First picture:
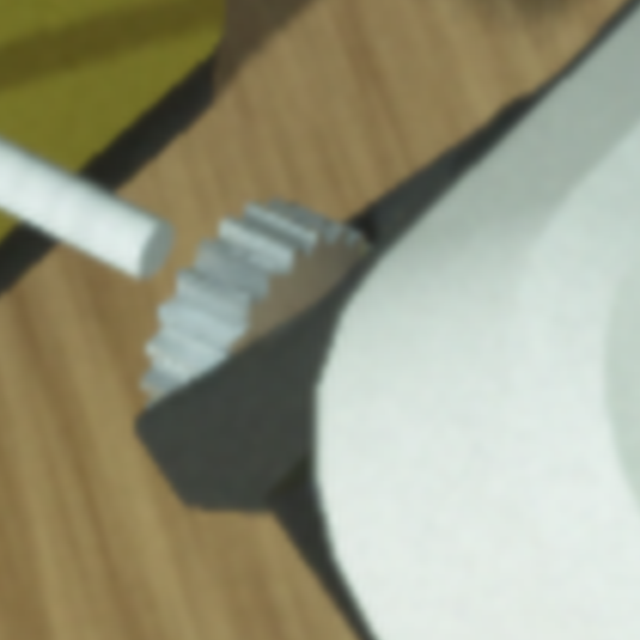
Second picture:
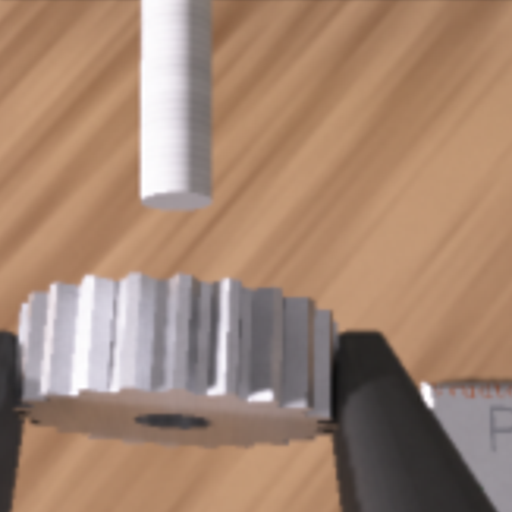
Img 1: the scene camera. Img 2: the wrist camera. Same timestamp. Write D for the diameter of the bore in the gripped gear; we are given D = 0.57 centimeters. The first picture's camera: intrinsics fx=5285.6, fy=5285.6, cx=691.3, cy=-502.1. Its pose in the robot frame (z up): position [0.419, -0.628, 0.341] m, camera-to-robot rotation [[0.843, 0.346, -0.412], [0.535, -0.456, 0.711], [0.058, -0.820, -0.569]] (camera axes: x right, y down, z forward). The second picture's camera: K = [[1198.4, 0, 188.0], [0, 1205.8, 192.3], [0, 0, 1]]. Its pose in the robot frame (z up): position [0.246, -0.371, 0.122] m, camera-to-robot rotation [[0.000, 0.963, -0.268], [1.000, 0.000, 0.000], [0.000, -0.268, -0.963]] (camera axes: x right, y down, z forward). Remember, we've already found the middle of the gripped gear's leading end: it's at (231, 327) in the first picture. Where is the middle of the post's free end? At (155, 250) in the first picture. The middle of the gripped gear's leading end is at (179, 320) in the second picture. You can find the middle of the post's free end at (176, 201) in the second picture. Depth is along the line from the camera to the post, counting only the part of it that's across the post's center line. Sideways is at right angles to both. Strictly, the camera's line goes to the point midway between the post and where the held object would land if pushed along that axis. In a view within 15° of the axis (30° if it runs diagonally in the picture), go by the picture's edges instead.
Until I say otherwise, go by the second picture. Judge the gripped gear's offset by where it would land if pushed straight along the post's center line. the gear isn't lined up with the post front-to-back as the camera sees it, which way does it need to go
forward, toward the camera
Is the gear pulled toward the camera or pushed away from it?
pushed
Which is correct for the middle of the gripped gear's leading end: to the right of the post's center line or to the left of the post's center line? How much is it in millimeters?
0 mm
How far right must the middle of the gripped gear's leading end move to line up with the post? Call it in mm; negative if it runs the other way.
0
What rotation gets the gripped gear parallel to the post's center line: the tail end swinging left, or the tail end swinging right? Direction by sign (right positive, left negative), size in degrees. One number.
3
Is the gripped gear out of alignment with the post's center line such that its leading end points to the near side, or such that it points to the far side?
far side
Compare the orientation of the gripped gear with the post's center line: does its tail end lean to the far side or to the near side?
near side
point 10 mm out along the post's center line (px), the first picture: (254, 300)
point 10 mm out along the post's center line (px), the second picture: (176, 344)
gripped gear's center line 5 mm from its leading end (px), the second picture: (175, 389)
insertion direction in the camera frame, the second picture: [0.00, -0.96, 0.27]
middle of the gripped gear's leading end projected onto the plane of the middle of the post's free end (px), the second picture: (179, 217)
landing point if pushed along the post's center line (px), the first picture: (157, 289)
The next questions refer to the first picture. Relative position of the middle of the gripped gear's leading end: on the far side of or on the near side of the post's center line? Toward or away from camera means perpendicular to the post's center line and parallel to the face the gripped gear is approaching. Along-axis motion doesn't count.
far side
